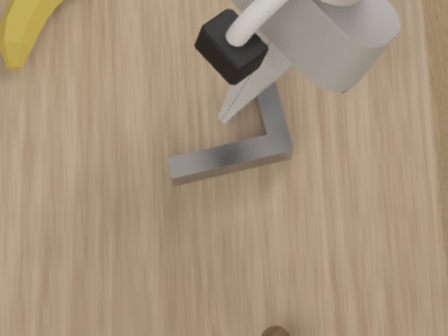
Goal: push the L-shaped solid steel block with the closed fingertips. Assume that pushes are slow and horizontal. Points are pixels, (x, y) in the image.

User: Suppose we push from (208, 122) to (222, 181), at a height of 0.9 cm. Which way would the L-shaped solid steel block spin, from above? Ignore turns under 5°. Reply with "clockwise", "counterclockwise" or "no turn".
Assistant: counterclockwise
